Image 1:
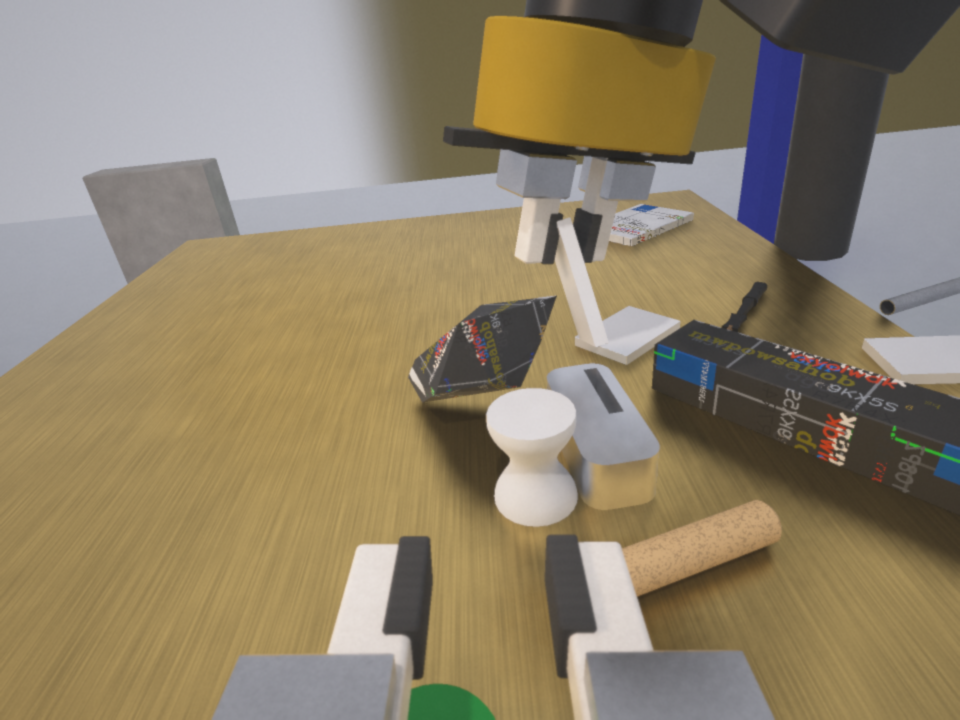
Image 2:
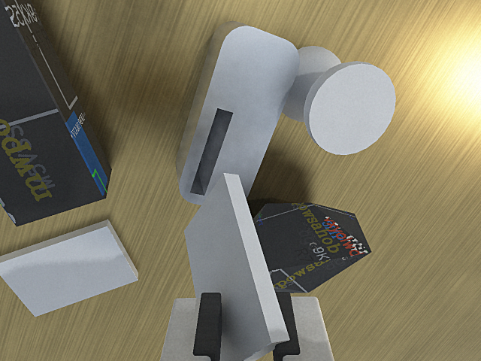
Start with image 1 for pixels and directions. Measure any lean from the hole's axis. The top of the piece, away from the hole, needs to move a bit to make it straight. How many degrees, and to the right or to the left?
17.2° to the right

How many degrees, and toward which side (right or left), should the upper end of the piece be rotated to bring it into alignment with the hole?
17.2° to the right

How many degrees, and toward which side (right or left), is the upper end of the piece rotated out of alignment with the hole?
17.2° to the left

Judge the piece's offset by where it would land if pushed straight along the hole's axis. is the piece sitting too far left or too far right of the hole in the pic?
too far left

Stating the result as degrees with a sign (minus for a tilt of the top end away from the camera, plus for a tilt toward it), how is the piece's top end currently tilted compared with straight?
-18.4°

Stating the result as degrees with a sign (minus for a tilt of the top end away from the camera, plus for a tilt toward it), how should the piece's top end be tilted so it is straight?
+18.4°

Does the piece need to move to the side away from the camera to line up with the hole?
No

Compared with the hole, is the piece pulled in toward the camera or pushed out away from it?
Pushed out
